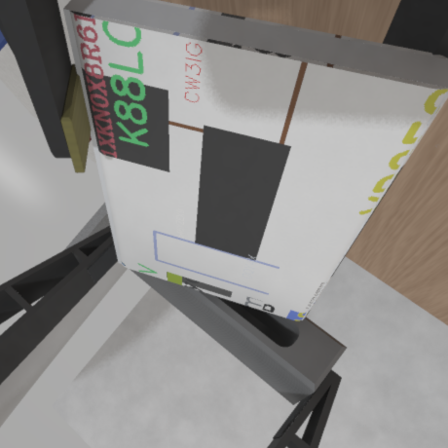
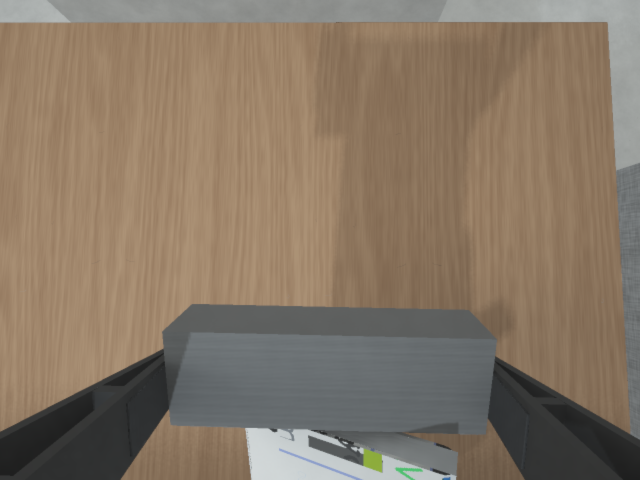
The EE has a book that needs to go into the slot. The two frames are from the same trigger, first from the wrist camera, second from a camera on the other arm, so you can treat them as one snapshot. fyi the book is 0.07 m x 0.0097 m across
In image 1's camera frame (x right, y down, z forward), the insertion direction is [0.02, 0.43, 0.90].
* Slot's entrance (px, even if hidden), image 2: (338, 412)
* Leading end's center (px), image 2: (338, 426)
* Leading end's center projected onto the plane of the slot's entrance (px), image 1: (211, 285)

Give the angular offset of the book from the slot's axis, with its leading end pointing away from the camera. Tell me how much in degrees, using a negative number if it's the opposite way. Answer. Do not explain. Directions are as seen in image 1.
-5

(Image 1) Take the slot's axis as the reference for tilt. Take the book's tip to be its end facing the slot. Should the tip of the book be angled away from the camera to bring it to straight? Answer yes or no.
yes
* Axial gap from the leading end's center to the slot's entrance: 3 mm

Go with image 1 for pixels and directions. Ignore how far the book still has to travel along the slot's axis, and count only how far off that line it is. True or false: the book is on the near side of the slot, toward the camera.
True

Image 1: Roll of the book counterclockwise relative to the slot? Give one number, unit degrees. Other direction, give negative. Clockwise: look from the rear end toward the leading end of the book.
22

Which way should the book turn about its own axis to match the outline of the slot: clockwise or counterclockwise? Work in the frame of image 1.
Clockwise

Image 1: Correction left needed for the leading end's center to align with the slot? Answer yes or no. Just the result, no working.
No

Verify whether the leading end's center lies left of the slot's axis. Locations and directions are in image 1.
Yes
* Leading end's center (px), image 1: (211, 282)

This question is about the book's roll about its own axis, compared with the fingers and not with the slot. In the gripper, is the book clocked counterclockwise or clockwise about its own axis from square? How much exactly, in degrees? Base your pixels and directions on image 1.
20° clockwise
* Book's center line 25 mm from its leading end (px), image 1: (217, 243)
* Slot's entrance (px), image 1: (216, 279)
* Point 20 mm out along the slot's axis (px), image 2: (337, 464)
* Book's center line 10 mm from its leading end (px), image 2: (339, 451)
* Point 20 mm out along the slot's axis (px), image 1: (220, 254)
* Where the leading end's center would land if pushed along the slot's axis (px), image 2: (338, 418)

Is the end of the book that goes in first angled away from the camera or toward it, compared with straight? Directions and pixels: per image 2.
toward

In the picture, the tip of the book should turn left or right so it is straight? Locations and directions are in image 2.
right

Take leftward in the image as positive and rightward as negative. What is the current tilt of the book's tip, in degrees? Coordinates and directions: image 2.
2°
